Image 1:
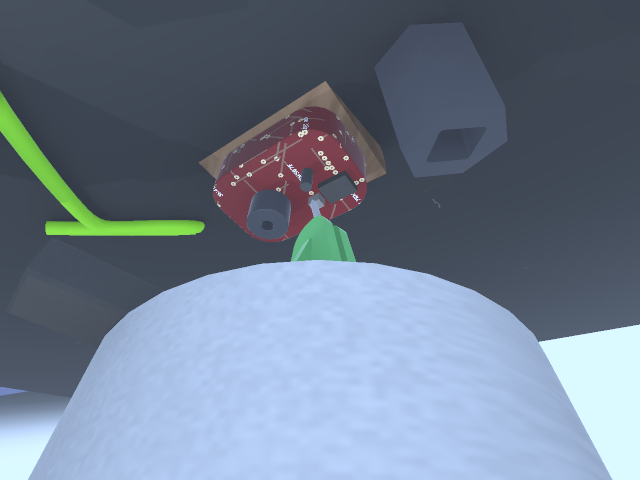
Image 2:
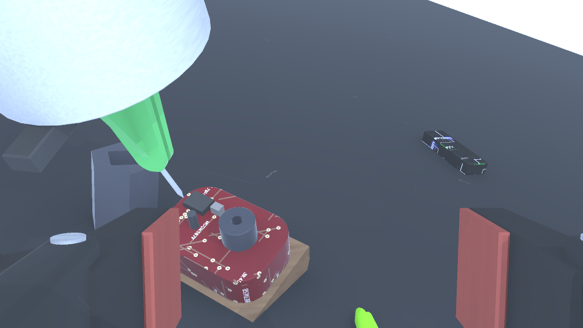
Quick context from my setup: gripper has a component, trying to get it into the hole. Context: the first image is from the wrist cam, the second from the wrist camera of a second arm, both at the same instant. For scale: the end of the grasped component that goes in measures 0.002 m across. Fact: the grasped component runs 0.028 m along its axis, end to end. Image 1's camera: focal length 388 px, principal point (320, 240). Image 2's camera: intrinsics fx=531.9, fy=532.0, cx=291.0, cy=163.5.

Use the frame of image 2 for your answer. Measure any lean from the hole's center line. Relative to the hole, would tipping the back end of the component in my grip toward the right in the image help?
Yes
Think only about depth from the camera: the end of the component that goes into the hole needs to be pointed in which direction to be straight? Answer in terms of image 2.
Away from the camera
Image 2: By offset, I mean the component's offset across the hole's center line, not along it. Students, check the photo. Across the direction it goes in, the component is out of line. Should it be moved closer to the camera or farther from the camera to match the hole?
Closer
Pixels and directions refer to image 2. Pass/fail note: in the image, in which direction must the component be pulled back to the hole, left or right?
Right
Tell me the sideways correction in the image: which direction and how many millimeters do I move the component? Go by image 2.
Right, 18 mm
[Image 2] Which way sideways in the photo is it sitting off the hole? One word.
left
